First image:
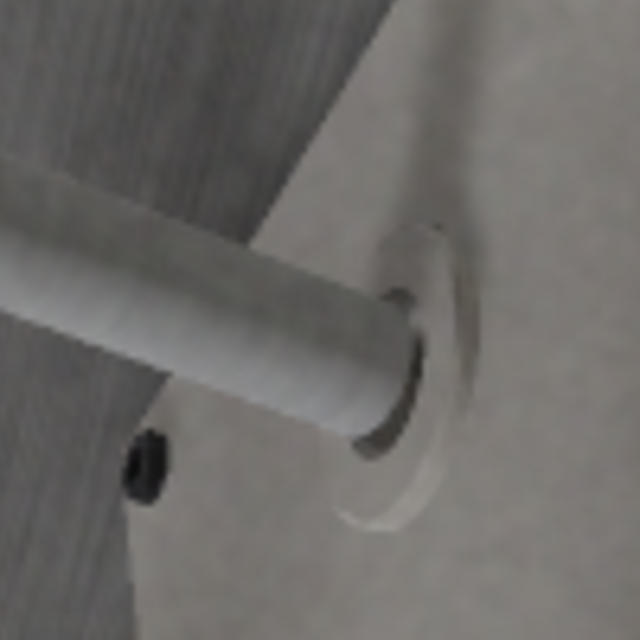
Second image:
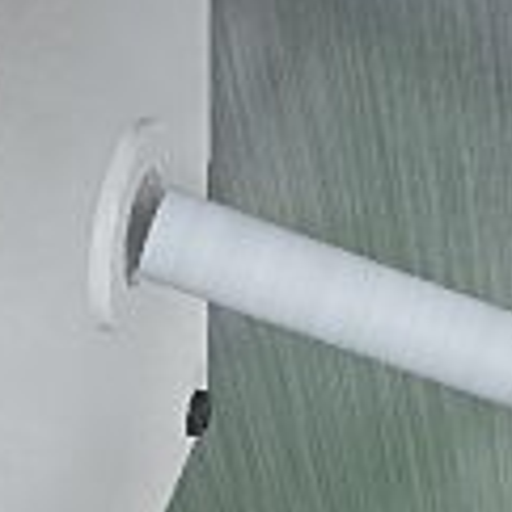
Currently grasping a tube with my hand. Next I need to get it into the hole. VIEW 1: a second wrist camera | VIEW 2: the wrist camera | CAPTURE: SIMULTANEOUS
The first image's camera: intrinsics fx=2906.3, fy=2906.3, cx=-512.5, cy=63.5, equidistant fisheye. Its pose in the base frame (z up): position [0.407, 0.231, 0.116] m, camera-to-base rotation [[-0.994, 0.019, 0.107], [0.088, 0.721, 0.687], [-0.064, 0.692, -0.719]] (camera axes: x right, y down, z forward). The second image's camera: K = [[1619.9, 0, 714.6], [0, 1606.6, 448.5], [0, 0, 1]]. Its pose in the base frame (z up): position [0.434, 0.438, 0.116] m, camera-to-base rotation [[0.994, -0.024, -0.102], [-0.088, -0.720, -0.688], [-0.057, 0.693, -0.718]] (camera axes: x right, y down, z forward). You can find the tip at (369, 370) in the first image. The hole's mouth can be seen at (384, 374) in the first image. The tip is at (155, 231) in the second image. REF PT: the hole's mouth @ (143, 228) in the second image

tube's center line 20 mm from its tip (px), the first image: (88, 263)
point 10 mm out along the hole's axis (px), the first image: (231, 344)
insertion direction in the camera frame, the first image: [0.97, 0.20, 0.11]
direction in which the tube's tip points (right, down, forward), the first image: [0.91, 0.34, 0.24]
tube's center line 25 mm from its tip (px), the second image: (436, 333)
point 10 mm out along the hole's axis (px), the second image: (262, 253)
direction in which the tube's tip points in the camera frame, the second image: [-0.91, -0.33, -0.25]
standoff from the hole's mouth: 1.0 mm
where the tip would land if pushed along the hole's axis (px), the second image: (143, 228)
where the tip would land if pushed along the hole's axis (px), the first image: (384, 373)
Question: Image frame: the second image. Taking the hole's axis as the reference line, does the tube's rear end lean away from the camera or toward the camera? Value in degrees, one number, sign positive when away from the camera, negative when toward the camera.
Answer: 8
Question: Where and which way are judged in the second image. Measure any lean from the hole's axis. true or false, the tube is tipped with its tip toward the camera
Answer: true
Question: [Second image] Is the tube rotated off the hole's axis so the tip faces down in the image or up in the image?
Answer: up
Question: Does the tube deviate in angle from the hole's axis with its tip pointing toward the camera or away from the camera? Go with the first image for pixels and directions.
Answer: away
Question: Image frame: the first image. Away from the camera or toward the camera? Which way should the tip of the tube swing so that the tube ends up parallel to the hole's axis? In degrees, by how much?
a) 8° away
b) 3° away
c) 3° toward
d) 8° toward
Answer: d
